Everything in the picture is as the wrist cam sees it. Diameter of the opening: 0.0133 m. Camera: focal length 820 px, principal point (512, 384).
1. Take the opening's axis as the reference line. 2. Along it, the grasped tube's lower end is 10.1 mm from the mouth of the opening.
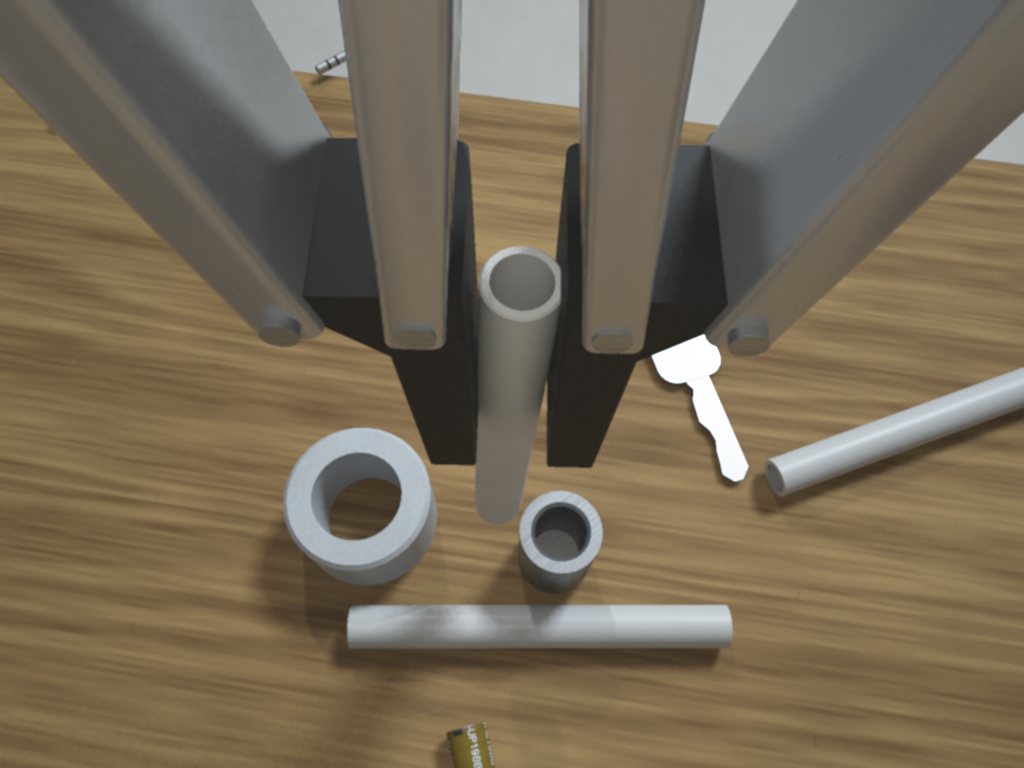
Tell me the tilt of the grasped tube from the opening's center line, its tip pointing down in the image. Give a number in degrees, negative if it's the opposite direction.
1
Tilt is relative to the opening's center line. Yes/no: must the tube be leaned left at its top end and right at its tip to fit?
yes
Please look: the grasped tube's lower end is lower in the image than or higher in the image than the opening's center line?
higher
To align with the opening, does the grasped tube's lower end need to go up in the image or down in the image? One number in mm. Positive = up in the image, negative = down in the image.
-4.8
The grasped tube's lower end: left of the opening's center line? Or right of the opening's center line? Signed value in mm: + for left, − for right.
15.7
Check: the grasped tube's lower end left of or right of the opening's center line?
left
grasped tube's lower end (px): (497, 501)
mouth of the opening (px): (561, 531)
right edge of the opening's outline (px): (587, 531)
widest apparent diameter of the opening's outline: 54 px
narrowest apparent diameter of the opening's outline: 52 px
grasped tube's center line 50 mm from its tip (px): (506, 426)
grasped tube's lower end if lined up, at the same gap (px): (563, 521)
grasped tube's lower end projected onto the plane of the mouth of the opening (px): (498, 512)
